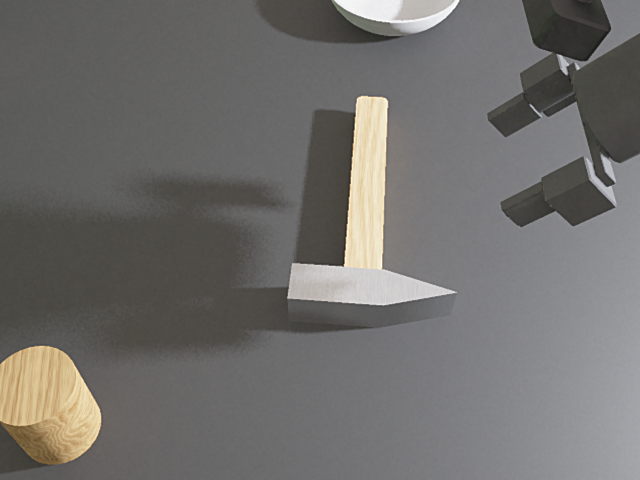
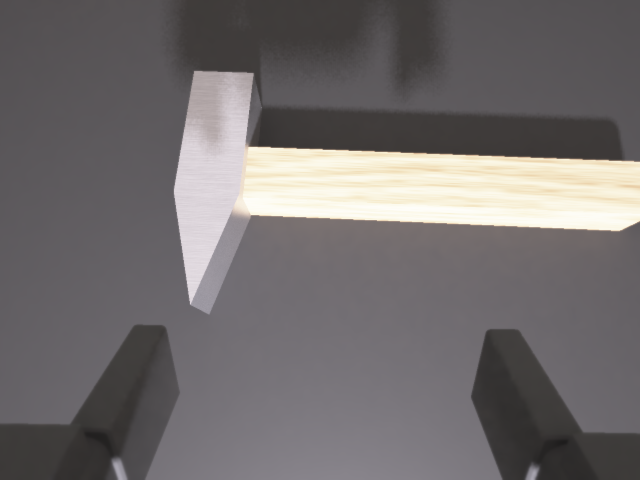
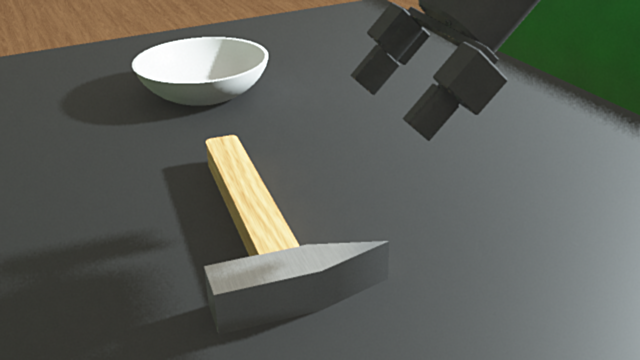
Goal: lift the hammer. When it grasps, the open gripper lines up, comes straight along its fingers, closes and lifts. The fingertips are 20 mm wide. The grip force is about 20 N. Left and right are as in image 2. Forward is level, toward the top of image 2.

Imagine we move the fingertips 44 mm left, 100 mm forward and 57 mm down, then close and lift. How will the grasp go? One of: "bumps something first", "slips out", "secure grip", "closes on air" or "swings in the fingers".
closes on air
